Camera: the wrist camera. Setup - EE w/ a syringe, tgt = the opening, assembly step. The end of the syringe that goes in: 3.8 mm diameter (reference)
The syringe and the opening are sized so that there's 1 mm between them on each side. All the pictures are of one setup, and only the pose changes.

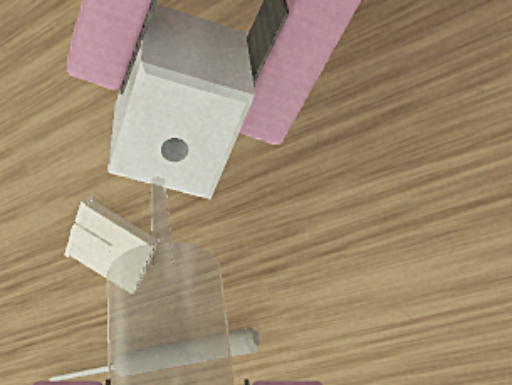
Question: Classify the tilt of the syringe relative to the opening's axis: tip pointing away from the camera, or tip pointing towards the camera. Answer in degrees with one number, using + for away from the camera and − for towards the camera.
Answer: -13
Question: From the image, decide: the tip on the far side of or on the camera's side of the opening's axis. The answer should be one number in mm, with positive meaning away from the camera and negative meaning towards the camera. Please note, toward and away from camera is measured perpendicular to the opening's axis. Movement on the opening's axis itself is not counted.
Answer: 0
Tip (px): [157, 182]
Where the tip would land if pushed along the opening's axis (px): [158, 150]
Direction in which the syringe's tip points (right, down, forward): [-0.06, -0.84, 0.53]

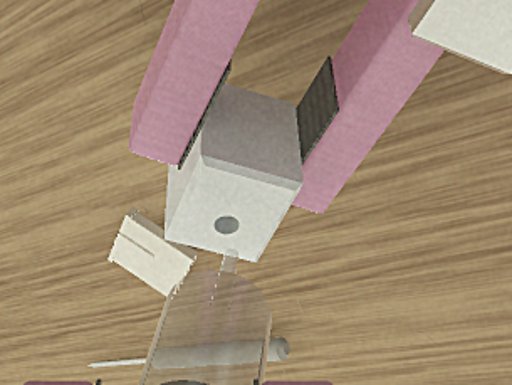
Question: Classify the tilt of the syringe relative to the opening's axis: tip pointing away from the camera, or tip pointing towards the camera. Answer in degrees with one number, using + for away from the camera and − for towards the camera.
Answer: 15
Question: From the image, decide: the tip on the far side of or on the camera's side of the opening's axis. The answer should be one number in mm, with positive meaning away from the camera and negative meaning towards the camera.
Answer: -2
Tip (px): [231, 254]
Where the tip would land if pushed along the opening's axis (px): [231, 220]
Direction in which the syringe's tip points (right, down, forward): [0.19, -0.58, 0.79]

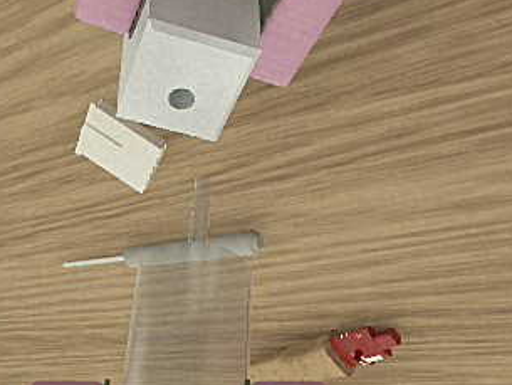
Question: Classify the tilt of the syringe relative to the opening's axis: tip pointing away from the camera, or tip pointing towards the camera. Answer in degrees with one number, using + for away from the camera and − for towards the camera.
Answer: -1
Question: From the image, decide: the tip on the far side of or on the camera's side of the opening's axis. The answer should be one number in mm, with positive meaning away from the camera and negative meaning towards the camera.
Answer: 0
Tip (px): [203, 180]
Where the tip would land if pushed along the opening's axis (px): [204, 99]
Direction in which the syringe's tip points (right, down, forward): [0.09, -0.85, 0.52]

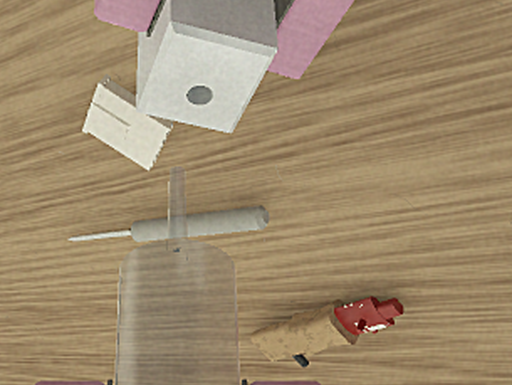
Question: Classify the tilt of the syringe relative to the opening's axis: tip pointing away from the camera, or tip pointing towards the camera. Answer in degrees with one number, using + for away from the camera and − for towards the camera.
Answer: 0
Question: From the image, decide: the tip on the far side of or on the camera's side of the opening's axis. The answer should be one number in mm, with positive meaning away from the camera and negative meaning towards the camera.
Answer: -8
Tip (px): [177, 171]
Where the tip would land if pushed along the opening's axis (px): [177, 69]
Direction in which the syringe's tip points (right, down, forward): [0.00, -0.88, 0.48]

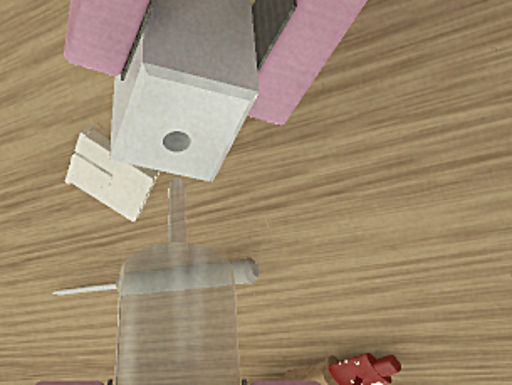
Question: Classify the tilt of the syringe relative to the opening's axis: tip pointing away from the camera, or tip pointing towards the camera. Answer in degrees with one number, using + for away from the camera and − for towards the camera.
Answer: 0
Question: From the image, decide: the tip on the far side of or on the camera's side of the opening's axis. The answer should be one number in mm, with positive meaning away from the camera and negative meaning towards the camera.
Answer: 0
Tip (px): [176, 183]
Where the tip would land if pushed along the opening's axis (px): [176, 141]
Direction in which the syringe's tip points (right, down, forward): [0.00, -0.84, 0.54]

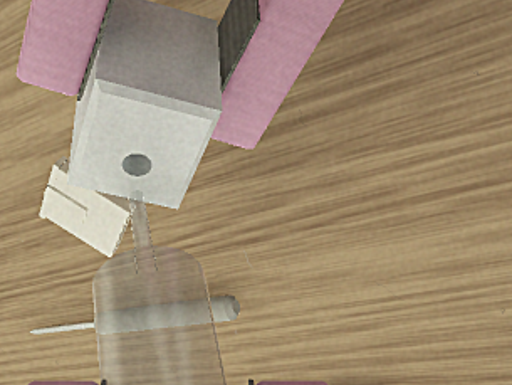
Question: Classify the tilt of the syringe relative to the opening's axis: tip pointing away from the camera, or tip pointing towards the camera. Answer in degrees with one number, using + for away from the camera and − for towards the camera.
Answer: 1
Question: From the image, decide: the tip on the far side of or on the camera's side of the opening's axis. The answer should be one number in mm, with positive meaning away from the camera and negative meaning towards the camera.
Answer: 8
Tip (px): [136, 195]
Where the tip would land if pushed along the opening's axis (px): [136, 194]
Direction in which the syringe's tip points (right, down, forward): [-0.13, -0.80, 0.59]

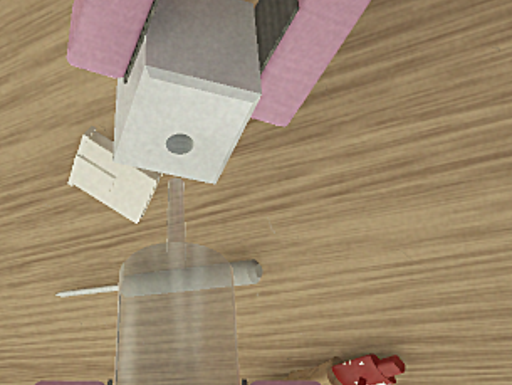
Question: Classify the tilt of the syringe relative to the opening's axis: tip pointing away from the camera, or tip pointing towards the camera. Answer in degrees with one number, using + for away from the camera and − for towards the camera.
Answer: 0
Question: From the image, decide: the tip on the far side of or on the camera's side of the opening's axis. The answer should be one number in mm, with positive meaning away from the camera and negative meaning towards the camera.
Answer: 0
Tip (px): [175, 183]
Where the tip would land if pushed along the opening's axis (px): [175, 143]
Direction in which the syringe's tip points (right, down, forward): [0.00, -0.84, 0.54]

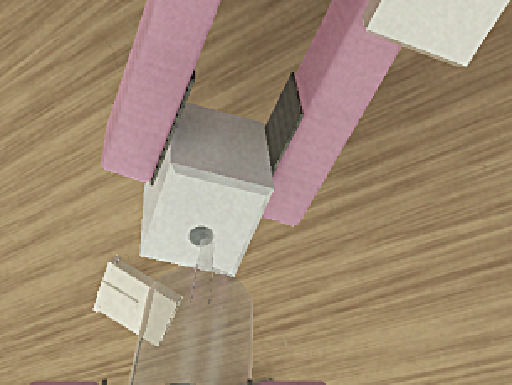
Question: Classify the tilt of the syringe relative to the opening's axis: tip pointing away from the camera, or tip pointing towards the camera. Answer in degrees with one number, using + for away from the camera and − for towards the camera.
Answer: 5
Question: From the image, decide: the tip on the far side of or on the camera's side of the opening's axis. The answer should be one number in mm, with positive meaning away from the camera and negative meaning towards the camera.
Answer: -5
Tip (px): [207, 244]
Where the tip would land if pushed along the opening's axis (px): [206, 219]
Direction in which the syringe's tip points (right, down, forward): [0.11, -0.62, 0.78]
